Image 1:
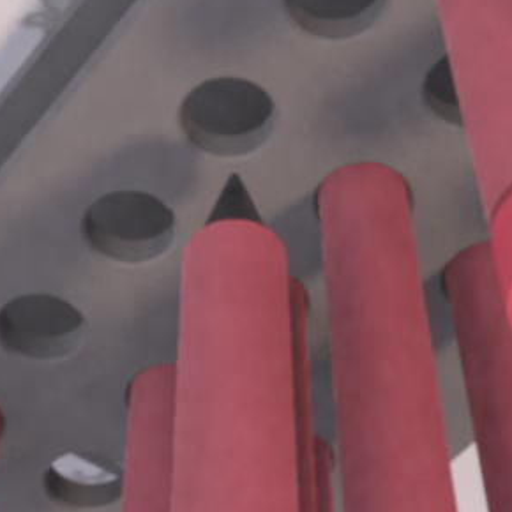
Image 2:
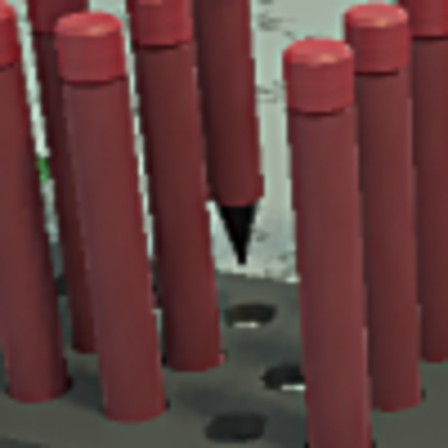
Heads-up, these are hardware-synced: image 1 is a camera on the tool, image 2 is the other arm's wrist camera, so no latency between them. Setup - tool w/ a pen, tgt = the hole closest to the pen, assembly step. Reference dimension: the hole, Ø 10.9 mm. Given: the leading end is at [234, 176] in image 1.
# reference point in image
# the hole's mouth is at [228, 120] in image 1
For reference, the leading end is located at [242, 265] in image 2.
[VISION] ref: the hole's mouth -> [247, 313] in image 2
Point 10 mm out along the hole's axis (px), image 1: [228, 172]
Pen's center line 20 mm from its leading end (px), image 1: [234, 300]
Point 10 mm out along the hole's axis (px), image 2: [243, 265]
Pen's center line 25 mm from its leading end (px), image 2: [231, 139]
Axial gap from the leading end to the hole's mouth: 10.4 mm
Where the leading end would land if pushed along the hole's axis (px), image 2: [246, 315]
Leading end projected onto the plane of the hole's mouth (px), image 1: [234, 122]
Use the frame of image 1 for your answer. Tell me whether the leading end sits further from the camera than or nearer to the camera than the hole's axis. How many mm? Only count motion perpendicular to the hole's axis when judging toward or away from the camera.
0.2 mm further
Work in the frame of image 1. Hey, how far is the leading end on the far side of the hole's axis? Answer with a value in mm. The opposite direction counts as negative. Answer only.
+0.2
